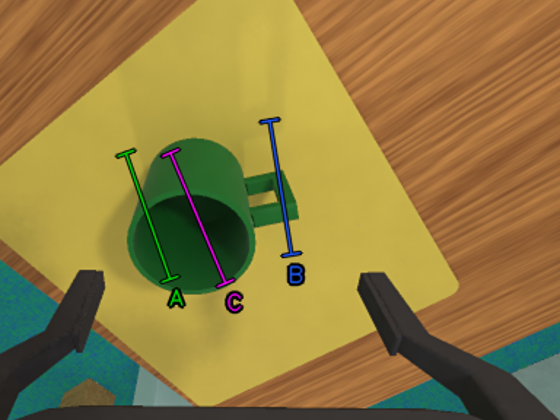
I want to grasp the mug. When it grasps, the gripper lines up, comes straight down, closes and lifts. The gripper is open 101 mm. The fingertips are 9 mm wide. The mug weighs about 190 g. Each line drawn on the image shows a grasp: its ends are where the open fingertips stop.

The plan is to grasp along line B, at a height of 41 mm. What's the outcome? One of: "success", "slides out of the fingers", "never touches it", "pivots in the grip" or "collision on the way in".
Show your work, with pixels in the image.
Open fingertips: (269, 120) and (291, 254)
Way in: clear.
The fingers overlap it by 27 mm from their tips.
Width at the pads: 11 mm
Once gripped, the pads press on it head-on.
Weight: about 190 g
Center of mass: (202, 204), 52 mm horizontally from the middle of where it's gripped
The pads can hold that.
Answer: success
